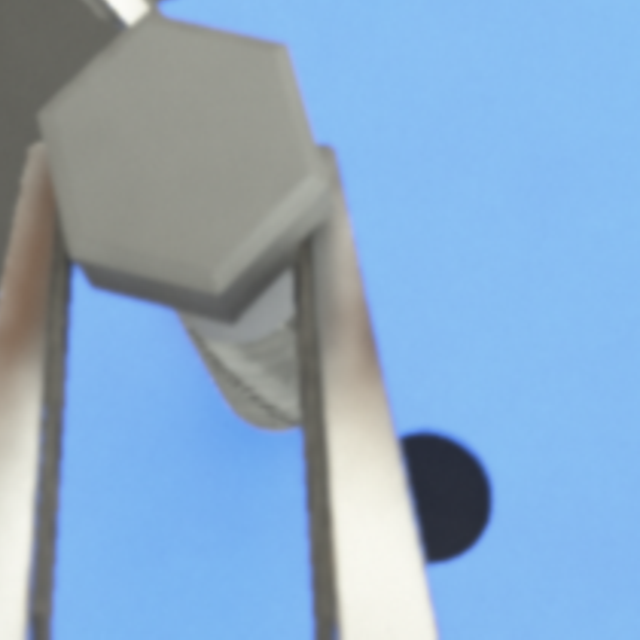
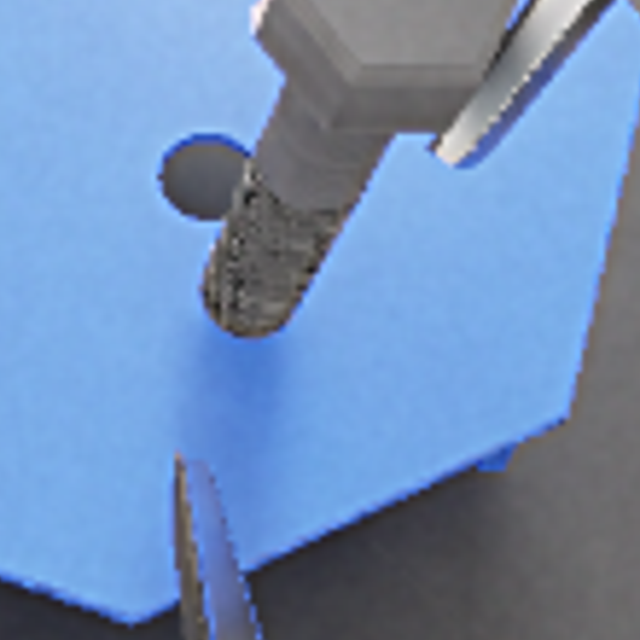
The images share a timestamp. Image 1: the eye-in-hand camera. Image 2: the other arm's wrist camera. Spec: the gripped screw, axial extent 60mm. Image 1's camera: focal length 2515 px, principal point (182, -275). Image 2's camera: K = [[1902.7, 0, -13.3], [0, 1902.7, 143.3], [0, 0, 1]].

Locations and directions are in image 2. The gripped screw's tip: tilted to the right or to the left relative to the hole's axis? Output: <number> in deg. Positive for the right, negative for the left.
-6
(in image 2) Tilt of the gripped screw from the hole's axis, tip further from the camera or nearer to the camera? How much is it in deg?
4 degrees further
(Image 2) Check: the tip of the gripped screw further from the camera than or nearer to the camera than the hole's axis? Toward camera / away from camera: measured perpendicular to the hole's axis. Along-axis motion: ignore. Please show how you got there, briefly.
Tip at (247, 294), hole at (209, 177)
Gap along the axis ≈ 2.3 mm
Pushed straight in, it lands at (245, 304)
Its miss has a component of 120.7 px nearer to the camera
Scale that way ≈ 8.75 px/mm
Offset = 120.7 / 8.75 = 13.8 mm
Final answer: nearer
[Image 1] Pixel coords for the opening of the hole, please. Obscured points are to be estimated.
(427, 495)
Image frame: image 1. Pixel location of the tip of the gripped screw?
(277, 372)
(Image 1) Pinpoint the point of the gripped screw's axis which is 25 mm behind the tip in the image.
(243, 293)
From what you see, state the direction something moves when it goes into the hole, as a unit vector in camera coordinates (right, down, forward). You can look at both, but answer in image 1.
[0.00, 0.45, 0.89]
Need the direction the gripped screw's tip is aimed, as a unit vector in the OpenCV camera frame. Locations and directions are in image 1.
[0.13, 0.45, 0.88]
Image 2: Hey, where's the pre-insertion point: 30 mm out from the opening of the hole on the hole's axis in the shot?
(230, 8)
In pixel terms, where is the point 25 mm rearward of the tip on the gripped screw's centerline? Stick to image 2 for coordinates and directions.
(300, 187)
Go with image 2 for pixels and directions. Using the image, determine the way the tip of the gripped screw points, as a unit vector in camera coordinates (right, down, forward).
[-0.06, 0.44, 0.90]
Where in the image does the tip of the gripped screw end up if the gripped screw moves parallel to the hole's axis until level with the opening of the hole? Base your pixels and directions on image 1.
(276, 378)
